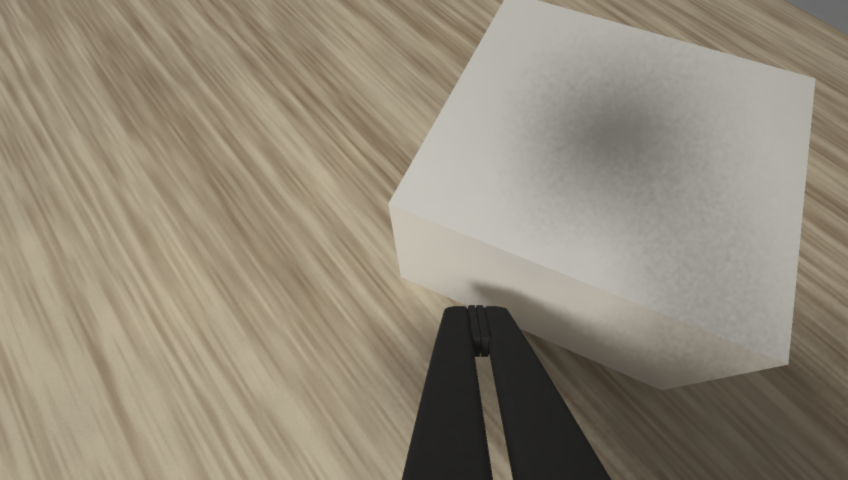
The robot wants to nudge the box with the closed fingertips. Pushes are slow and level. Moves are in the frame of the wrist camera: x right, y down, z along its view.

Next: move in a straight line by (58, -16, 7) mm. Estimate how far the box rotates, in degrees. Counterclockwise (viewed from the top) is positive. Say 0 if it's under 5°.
24
